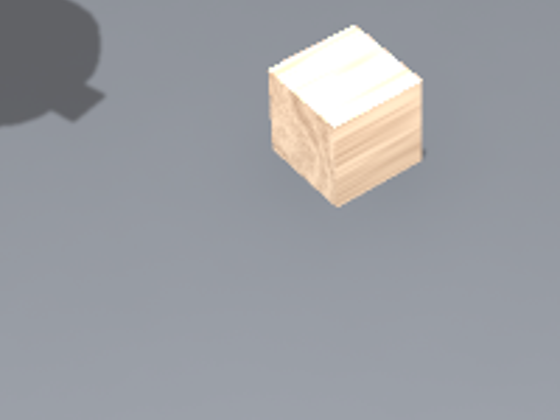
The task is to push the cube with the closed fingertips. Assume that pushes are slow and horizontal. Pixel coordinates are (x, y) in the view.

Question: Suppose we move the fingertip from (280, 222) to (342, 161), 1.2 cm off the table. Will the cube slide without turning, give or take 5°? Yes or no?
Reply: No
